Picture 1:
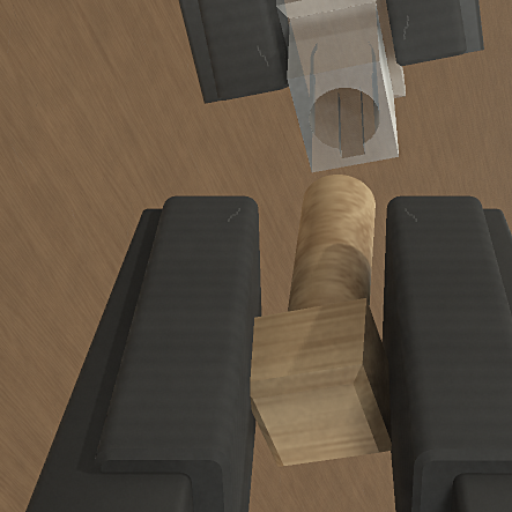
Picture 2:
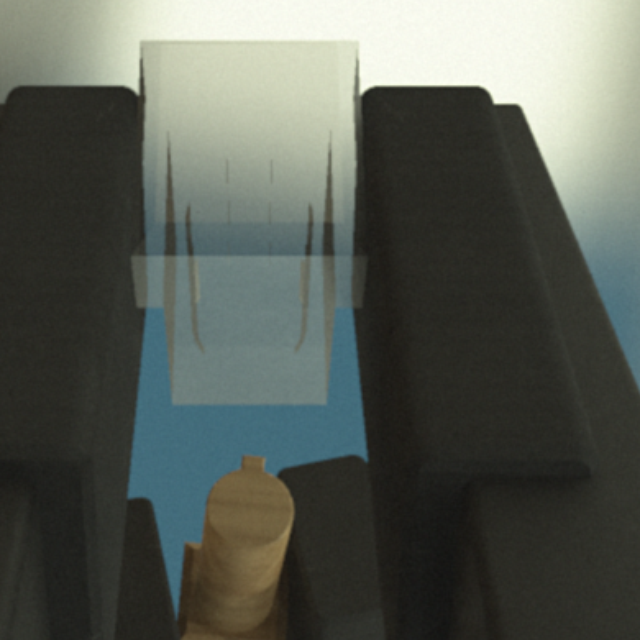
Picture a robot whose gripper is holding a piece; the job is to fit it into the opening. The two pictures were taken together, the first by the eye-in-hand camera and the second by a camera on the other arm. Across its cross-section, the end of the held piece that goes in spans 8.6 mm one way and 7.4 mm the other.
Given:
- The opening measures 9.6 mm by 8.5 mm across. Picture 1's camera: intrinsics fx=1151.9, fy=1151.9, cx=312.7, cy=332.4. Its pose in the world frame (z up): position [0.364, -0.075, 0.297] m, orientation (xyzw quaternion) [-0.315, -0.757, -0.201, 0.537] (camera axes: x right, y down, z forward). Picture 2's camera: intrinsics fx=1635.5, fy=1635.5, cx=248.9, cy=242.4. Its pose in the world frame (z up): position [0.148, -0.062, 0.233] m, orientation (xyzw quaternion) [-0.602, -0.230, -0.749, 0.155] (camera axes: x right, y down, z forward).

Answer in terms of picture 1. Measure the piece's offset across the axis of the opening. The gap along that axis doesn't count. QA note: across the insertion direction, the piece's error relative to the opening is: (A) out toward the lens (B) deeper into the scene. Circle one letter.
A

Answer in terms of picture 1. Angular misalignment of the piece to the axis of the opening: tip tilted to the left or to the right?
right

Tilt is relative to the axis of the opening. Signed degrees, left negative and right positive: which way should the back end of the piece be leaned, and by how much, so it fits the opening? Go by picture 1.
+3.9°

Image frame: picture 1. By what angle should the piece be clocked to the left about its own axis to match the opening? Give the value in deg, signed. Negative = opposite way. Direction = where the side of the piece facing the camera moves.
-4.1

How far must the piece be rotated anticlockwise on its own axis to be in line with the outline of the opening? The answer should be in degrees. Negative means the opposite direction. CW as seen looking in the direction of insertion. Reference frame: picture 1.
-4.1

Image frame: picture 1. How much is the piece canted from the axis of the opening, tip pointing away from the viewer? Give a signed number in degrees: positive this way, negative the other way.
-0.8

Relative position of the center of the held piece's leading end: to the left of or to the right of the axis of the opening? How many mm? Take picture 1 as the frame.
1 mm left

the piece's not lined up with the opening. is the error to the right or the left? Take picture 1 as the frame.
to the left

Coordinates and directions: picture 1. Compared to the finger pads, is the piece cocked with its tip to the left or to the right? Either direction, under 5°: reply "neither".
neither

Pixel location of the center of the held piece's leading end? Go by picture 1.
(339, 203)

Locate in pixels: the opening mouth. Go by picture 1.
(344, 118)

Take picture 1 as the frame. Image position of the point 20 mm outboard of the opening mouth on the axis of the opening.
(347, 217)

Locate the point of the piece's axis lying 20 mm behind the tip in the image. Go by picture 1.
(325, 337)

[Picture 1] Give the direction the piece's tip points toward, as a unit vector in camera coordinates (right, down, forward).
[0.08, -0.68, 0.73]

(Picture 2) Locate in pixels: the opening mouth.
(249, 322)

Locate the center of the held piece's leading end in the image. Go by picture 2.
(249, 508)

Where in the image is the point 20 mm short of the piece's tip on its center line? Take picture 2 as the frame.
(234, 591)

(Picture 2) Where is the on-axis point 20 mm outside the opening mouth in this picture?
(249, 439)

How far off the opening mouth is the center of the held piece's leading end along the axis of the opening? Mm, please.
24 mm

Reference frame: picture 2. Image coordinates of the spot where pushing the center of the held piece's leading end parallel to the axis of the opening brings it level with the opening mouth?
(249, 378)

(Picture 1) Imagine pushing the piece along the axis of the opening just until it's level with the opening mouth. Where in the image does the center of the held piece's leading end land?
(337, 85)

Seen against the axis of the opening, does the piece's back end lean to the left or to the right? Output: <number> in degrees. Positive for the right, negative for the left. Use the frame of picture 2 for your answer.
-4.0

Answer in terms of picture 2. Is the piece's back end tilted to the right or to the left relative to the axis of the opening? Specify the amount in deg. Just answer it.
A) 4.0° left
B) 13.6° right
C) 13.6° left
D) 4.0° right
A

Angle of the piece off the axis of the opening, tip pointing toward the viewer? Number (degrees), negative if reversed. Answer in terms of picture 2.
0.0
